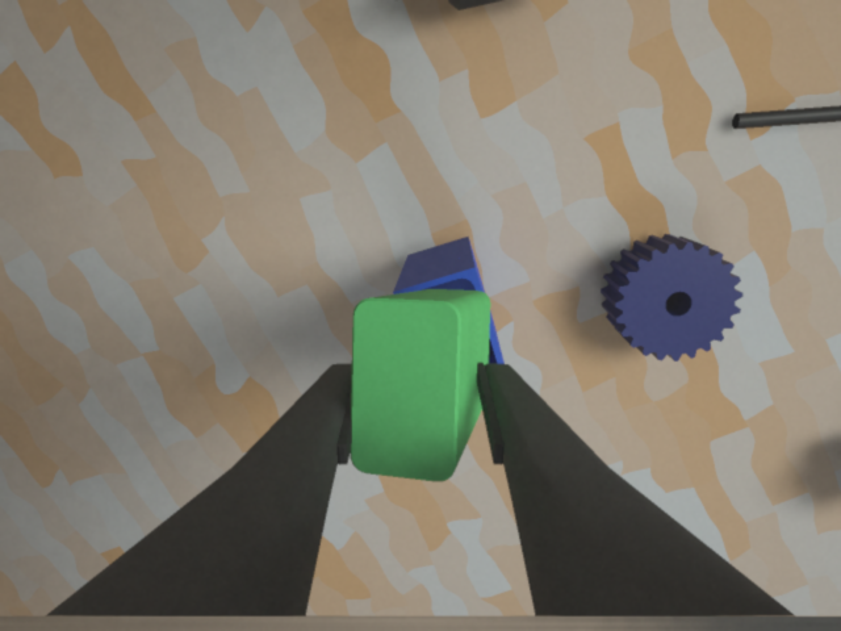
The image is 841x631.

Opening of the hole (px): x=452, y=339
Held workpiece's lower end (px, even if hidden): x=452, y=348
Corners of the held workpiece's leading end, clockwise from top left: x=421, y=290, x=489, y=292, x=484, y=407, x=417, y=401
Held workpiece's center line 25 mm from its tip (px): x=436, y=362
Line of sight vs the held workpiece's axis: 12°
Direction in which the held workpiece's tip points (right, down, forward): [0.22, -0.08, 0.97]
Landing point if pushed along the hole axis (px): x=452, y=339
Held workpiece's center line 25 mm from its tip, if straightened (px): x=453, y=383
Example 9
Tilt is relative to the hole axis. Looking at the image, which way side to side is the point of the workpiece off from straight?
Right
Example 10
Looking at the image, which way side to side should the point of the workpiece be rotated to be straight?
Left
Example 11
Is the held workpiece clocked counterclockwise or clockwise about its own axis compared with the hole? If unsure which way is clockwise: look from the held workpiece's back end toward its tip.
Clockwise
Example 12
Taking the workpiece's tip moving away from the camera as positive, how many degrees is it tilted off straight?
13°
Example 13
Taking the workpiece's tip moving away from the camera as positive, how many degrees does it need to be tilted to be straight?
-13°
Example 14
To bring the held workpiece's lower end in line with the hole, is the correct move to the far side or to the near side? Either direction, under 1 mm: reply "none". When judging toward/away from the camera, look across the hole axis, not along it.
none
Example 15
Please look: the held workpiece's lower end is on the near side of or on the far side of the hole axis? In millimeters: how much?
0.0 mm
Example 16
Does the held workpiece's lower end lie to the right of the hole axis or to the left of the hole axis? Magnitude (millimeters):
0.0 mm
